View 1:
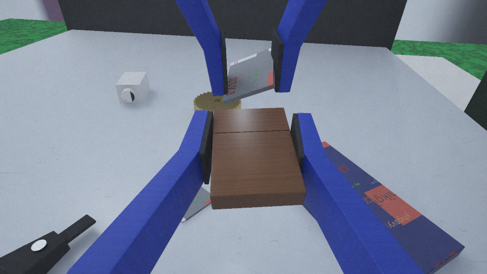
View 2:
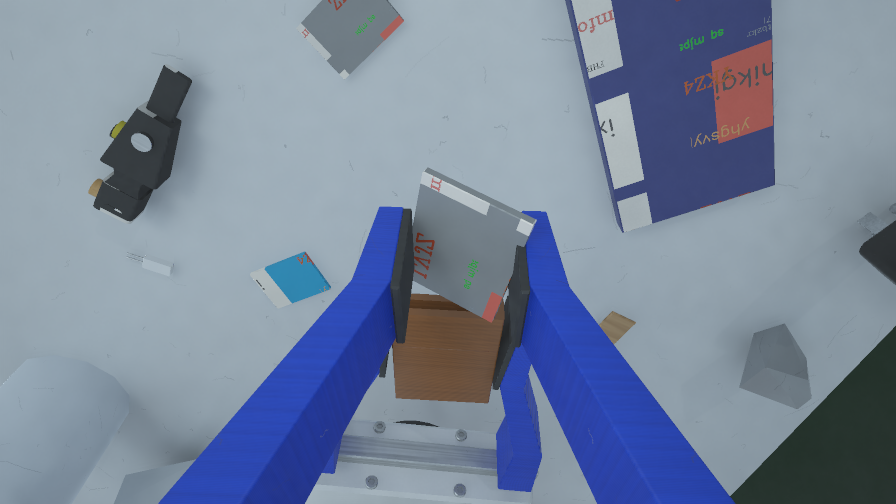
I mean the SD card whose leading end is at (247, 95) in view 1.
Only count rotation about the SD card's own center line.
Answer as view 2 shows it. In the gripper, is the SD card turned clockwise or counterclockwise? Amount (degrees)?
clockwise, 25.4 degrees
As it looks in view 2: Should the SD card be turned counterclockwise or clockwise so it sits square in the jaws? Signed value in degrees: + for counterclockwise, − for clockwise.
25.4
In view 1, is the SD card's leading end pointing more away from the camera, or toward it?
toward
